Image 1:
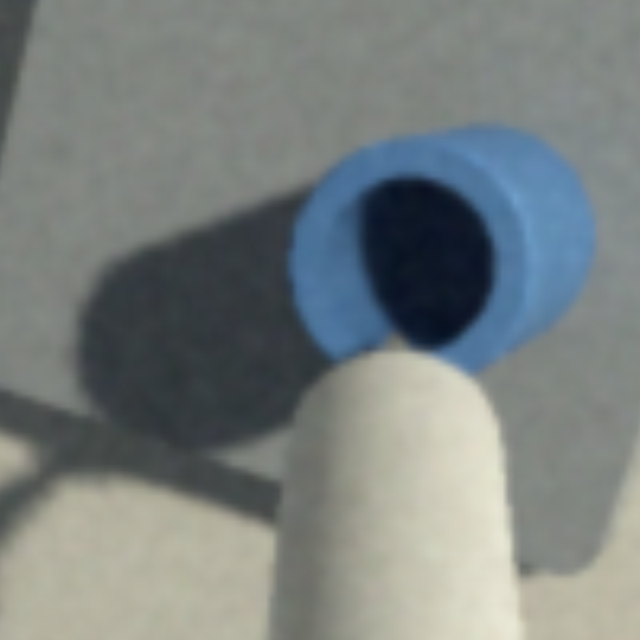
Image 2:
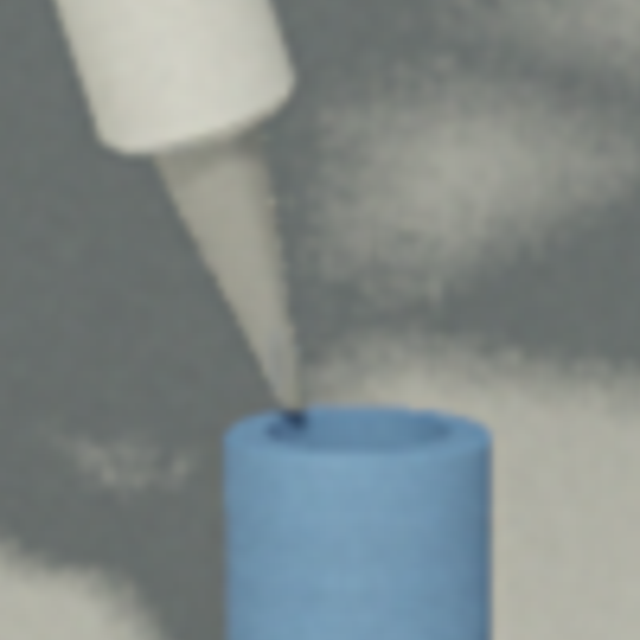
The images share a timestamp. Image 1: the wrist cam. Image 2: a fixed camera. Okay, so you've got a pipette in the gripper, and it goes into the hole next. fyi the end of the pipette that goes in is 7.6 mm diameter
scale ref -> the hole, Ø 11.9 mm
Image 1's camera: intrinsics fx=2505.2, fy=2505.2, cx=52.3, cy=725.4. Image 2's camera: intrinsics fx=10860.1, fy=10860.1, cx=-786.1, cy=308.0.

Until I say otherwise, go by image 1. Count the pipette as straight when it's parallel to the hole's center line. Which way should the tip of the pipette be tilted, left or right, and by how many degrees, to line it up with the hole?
Right, 13.7 degrees

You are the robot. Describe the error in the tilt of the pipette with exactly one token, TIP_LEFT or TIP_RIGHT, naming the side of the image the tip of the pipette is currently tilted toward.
TIP_LEFT

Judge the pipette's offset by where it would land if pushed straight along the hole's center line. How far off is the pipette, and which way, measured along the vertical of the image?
5.1 mm toward the bottom

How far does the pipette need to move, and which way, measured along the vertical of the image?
5.1 mm toward the top

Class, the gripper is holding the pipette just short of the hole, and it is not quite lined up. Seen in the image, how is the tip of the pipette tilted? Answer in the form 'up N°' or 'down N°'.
up 11.2°

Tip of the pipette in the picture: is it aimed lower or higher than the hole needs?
higher
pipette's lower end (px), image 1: (392, 345)
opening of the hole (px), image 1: (408, 266)
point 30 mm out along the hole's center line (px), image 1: (284, 311)
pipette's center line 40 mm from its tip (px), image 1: (392, 581)
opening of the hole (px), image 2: (358, 430)
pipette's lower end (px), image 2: (292, 402)
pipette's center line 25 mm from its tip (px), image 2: (176, 42)
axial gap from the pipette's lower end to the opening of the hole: 1.2 mm
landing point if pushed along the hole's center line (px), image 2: (292, 421)
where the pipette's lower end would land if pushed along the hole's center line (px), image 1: (397, 343)

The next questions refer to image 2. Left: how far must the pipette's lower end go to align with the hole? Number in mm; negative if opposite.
-4.2

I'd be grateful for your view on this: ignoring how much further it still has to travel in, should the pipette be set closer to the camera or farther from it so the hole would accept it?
closer

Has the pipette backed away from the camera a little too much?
Yes
